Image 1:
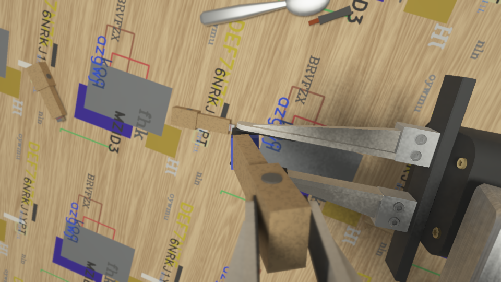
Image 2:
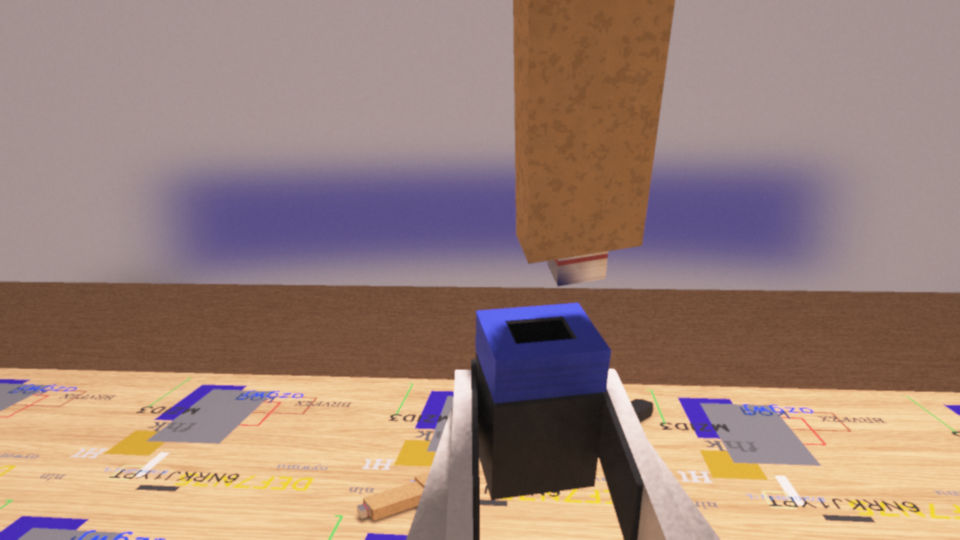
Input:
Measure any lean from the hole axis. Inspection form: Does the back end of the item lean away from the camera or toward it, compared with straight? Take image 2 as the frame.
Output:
The back end leans 14° toward the camera.
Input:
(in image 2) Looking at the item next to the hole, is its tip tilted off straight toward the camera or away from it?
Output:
Its tip is tilted off away from the camera.
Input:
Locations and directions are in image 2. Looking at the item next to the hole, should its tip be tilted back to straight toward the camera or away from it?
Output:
Its tip should be tilted back toward the camera.
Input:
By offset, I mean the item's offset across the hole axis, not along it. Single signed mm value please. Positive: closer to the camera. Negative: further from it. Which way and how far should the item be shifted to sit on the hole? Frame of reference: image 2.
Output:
5
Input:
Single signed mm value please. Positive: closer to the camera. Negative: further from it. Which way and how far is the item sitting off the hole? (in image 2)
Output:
-5
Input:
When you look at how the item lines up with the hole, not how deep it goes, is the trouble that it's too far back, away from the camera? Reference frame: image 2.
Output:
Yes
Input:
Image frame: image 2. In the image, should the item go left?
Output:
Yes
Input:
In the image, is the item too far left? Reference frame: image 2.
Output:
No
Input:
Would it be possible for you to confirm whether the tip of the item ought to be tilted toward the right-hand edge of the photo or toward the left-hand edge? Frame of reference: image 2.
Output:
It ought to be tilted toward the left-hand edge.
